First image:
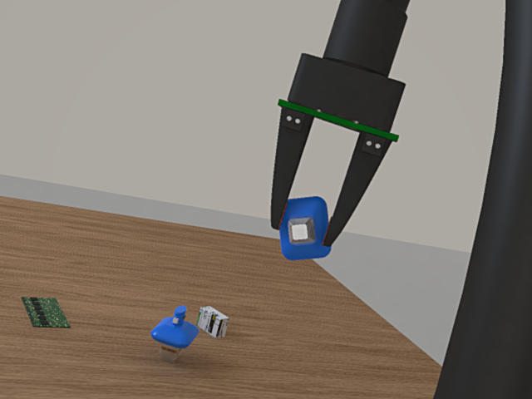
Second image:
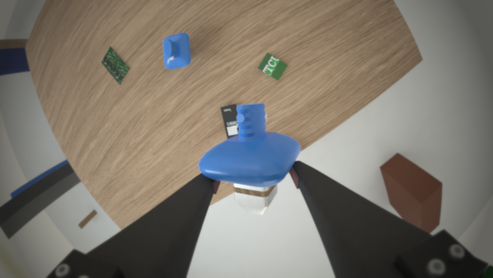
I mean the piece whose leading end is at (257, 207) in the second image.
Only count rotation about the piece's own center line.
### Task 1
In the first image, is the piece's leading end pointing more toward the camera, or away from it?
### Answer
toward
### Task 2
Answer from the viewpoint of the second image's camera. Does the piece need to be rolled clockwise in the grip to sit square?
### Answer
no
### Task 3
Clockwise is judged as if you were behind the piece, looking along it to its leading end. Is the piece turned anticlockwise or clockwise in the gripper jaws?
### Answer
clockwise
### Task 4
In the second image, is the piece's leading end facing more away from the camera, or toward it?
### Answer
away
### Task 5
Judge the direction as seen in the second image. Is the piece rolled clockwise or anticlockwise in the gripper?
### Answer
clockwise
